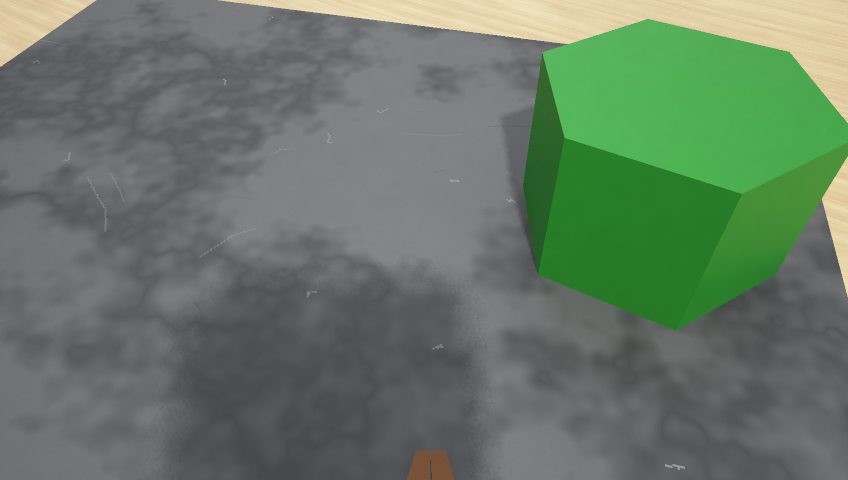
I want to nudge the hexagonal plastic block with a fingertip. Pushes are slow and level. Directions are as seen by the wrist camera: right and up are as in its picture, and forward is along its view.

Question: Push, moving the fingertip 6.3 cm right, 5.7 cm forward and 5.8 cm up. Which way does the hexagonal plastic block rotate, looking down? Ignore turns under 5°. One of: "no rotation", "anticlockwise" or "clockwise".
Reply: no rotation

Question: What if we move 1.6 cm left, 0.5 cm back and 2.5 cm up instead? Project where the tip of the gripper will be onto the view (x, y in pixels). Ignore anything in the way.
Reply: [340, 331]

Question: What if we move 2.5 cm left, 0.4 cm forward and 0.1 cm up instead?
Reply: [299, 452]
